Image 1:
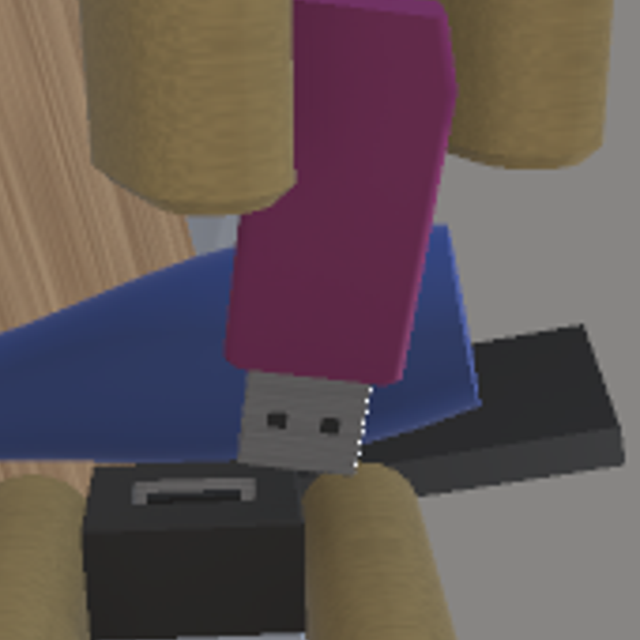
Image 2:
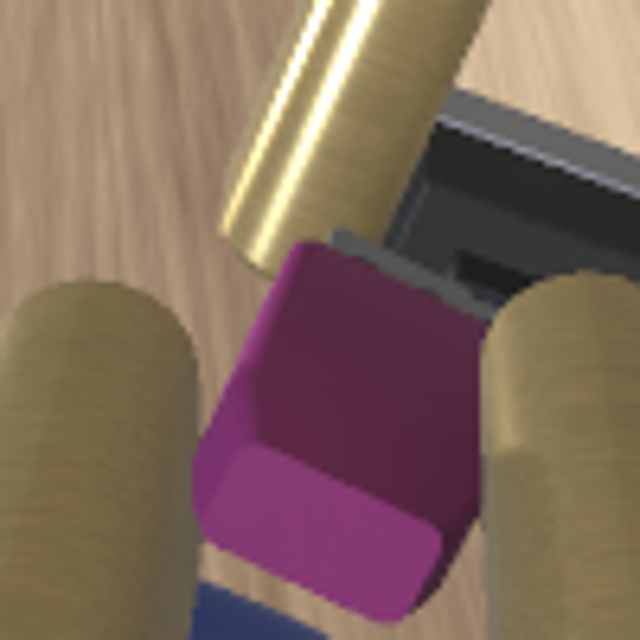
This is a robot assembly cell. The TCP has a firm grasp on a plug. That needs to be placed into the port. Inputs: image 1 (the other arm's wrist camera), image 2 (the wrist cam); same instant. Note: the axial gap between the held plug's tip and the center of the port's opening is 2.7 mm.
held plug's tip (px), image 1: (296, 459)
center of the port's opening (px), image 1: (193, 490)
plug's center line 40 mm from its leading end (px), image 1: (355, 74)
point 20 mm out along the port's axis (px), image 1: (183, 306)
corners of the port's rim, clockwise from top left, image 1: (133, 482), (254, 477), (255, 500), (130, 505)
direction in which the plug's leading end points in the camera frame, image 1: [-0.12, 0.87, 0.48]
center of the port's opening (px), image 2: (515, 300)
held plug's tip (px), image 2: (391, 280)
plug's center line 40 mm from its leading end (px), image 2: (334, 489)
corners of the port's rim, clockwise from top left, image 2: (457, 248), (598, 300), (573, 350), (432, 299)
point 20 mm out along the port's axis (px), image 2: (529, 429)
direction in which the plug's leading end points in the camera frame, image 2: [0.05, -0.26, 0.96]
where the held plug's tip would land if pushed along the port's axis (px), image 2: (391, 264)
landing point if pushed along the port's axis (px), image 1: (296, 482)
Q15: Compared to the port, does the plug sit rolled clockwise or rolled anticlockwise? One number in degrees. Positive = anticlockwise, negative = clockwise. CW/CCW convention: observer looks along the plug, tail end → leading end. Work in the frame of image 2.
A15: -3
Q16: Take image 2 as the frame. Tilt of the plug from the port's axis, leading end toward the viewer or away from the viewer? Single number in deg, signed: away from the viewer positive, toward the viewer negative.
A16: 9
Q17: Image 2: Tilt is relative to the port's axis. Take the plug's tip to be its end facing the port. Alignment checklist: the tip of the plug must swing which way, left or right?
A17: left
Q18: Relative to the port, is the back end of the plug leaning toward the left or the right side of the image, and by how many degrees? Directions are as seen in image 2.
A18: Toward the left side, 4 degrees
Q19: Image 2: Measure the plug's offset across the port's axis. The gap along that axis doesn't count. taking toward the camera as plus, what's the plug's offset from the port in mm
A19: +3.8 mm
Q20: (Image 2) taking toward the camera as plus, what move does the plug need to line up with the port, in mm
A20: -3.8 mm
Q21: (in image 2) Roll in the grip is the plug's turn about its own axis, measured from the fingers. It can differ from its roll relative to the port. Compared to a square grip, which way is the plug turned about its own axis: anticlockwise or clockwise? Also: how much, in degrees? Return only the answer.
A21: clockwise, 27°
